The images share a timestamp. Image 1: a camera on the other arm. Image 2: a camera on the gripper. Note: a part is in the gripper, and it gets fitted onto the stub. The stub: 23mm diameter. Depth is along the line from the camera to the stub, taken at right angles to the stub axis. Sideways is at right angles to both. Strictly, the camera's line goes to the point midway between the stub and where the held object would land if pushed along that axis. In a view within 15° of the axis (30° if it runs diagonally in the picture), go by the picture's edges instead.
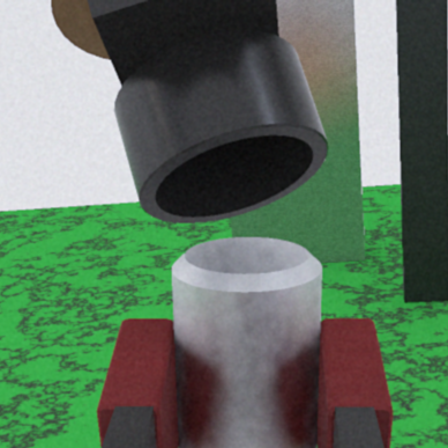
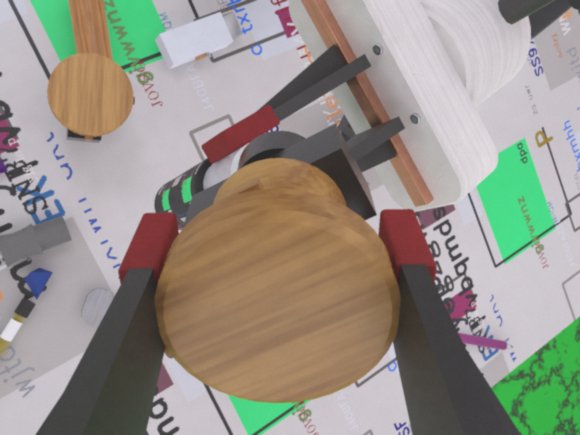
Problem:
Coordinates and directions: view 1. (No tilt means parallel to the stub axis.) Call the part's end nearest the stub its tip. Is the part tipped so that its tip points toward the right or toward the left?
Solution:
Its tip points toward the right.
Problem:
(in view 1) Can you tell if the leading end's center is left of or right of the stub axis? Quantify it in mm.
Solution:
left, 1.7 mm
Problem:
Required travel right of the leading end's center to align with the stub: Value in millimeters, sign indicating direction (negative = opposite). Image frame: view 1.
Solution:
+1.7
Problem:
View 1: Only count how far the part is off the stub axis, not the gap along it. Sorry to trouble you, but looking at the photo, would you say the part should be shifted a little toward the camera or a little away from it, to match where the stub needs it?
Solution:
away
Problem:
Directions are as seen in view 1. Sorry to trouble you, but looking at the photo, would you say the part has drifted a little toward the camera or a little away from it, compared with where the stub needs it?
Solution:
toward
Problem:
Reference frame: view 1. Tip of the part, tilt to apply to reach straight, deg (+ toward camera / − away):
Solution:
-36.9°
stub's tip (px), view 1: (246, 254)
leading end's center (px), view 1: (234, 179)
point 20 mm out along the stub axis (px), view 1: (245, 120)
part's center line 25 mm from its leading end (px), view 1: (189, 33)
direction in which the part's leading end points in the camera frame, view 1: [0.27, 0.93, -0.24]
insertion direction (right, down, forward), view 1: [0.01, 0.92, 0.38]
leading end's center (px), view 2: (280, 170)
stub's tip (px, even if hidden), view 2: (263, 172)
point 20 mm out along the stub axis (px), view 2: (284, 164)
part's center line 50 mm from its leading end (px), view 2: (279, 252)
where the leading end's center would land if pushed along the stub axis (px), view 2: (268, 174)
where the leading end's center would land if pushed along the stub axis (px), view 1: (235, 256)
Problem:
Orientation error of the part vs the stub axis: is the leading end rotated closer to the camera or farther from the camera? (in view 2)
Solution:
farther
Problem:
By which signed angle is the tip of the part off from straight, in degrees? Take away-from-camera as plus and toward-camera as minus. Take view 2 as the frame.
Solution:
+33.2°
